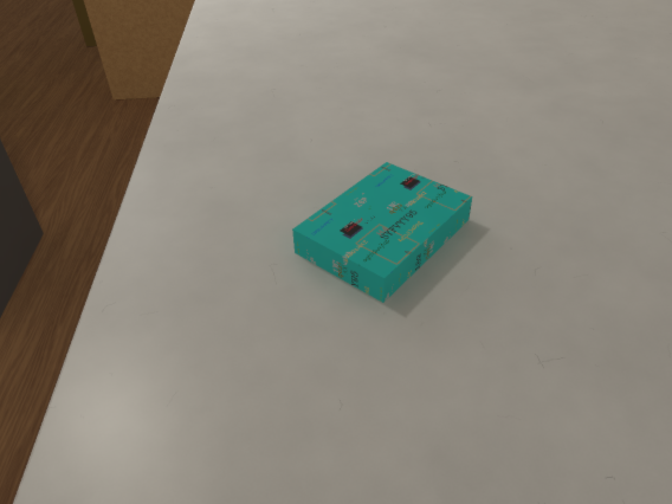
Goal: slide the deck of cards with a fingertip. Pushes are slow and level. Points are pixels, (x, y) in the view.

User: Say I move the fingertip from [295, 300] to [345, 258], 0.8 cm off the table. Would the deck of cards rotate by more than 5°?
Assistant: No
